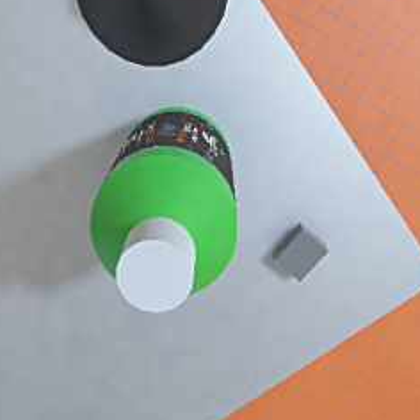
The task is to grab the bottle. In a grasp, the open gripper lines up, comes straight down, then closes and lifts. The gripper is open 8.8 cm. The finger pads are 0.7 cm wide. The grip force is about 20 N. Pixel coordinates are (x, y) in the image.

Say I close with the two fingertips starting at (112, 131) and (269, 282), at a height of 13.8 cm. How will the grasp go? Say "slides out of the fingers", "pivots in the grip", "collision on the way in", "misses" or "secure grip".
slides out of the fingers
